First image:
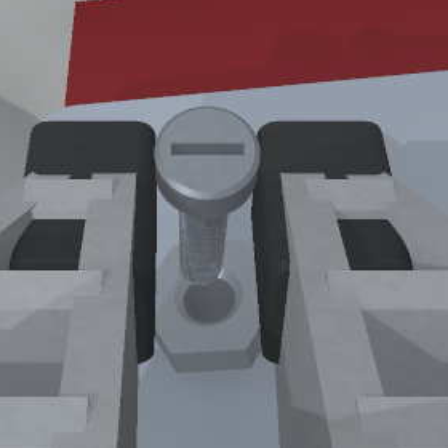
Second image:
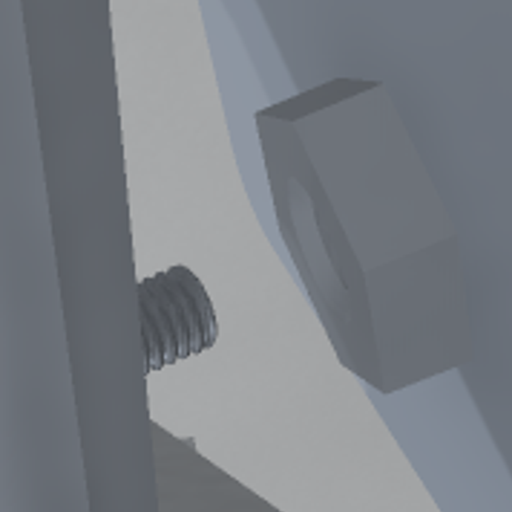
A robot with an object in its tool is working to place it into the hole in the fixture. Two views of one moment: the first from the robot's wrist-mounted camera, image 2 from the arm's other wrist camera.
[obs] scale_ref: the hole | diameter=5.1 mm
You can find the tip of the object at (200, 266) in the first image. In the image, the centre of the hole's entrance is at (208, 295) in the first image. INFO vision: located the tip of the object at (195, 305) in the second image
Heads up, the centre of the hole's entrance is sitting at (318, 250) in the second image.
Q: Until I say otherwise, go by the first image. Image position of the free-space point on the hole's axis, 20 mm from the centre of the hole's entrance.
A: (176, 166)
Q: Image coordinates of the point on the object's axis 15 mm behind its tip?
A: (204, 193)
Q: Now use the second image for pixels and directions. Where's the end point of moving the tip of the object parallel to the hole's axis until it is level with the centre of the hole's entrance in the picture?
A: (320, 254)
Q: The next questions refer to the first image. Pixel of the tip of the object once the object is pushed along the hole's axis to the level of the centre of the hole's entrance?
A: (208, 298)
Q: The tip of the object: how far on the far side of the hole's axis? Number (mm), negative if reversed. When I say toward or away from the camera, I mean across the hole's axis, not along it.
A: -0.3
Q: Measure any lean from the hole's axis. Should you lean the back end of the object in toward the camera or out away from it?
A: away
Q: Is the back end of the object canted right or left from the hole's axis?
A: right
